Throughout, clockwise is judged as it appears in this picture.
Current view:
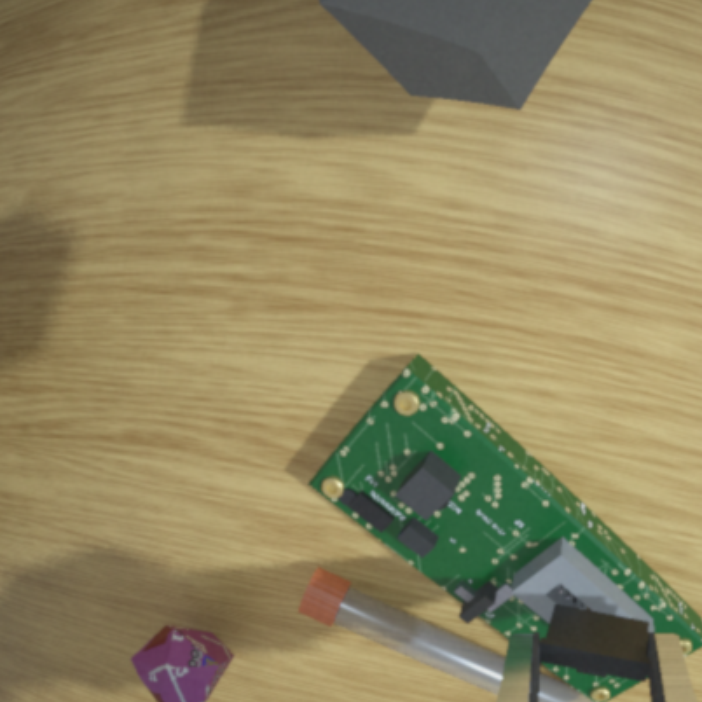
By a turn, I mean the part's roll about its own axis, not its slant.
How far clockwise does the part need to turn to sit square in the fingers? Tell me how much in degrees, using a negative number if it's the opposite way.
-8
